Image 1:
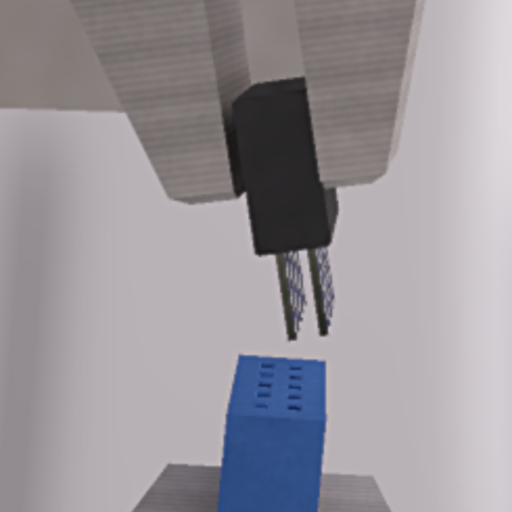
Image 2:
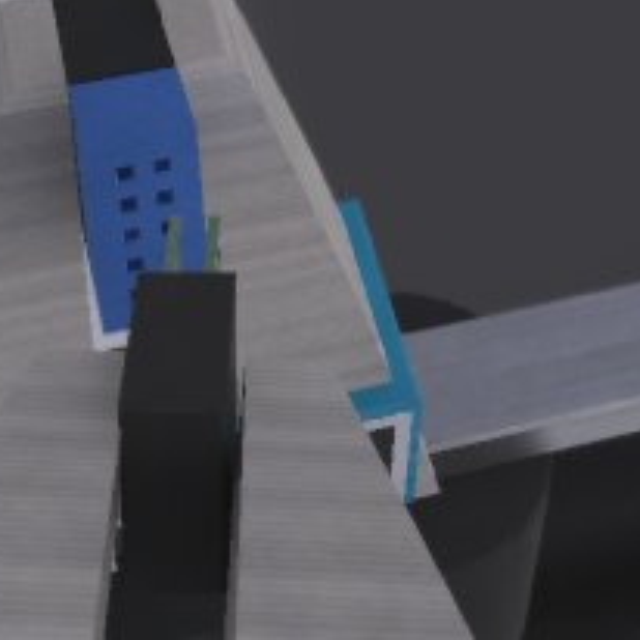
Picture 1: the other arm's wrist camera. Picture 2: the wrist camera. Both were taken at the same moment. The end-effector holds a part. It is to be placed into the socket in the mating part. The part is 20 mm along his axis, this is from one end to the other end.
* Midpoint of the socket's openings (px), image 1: [279, 385]
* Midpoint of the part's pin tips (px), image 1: [312, 319]
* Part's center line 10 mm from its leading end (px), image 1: [295, 202]
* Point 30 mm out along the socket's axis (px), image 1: [313, 32]
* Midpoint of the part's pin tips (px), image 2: [196, 284]
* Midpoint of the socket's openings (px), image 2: [149, 232]
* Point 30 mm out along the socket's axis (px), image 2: [231, 549]
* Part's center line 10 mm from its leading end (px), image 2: [186, 386]
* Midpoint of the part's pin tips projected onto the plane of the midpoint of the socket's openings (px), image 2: [181, 232]
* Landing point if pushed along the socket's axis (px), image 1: [306, 389]
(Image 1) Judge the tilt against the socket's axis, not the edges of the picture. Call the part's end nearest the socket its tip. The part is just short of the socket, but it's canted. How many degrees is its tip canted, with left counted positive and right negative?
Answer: -13.7°
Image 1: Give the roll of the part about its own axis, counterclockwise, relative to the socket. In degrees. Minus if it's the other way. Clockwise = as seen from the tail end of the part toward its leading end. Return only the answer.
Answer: -3.5
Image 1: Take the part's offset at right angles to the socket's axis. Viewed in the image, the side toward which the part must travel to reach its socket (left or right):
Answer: Left
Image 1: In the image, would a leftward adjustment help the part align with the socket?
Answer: Yes
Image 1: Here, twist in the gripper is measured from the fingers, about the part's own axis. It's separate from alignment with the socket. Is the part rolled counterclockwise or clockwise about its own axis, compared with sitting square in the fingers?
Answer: Counterclockwise
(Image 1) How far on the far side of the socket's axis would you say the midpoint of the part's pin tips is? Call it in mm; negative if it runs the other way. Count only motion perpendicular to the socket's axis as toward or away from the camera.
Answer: -0.5
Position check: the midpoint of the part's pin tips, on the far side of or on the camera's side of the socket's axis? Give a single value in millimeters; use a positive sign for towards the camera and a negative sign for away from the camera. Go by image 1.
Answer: 0.5
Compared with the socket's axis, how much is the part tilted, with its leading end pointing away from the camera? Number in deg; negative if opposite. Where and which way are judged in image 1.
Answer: 0.0
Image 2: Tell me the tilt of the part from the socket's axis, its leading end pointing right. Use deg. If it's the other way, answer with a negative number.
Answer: 13.6
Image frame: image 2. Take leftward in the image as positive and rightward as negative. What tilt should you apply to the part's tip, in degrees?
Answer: 13.6°
